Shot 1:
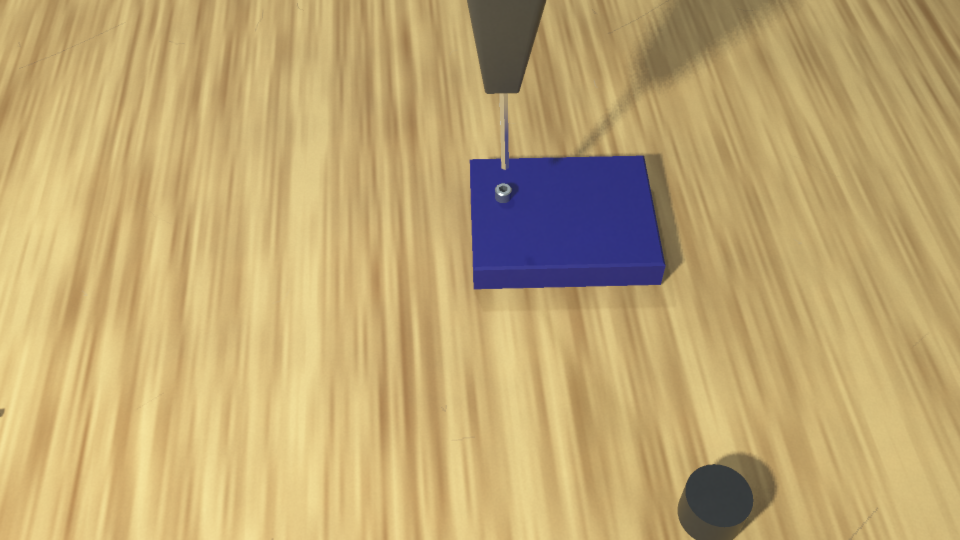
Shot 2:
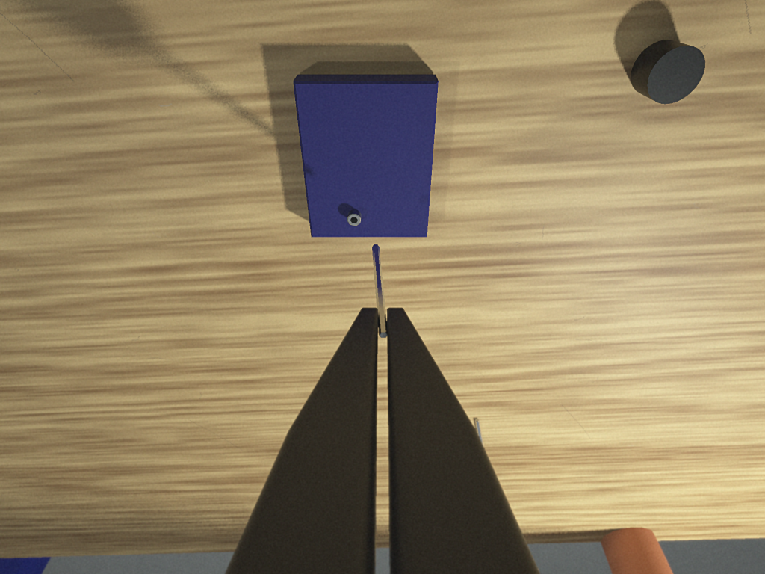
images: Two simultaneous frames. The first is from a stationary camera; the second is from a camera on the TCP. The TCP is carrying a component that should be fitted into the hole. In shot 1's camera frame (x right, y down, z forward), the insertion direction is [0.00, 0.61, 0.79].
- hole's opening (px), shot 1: [503, 188]
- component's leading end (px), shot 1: [505, 166]
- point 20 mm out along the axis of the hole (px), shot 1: [504, 150]
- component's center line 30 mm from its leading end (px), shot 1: [503, 106]
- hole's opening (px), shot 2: [354, 220]
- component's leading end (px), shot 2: [375, 246]
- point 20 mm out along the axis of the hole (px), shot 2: [351, 243]
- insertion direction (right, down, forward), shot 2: [0.00, -0.61, 0.79]
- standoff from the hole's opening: 22.0 mm
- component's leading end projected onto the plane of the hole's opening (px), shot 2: [376, 220]
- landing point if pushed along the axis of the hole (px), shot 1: [503, 208]
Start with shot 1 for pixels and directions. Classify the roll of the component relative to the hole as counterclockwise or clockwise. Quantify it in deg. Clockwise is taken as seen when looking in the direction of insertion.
Hard to tell from this view: probably between 17° clockwise and 18° counterclockwise. I'd look again from closer, or from another side.
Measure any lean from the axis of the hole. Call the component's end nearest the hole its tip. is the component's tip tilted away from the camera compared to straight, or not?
yes
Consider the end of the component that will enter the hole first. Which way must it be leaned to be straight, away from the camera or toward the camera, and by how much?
Toward the camera, 4°
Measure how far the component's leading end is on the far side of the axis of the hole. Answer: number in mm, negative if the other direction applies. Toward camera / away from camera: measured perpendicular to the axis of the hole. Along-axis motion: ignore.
-10.0
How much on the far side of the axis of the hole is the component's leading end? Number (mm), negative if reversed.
-10.0
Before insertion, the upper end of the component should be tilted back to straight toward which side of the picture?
Right
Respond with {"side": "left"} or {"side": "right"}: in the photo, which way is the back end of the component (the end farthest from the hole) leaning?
{"side": "left"}
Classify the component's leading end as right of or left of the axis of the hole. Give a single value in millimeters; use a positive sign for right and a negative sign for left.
+0.4
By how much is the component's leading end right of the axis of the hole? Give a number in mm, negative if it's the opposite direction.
+0.4
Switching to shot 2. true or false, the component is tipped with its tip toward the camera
true
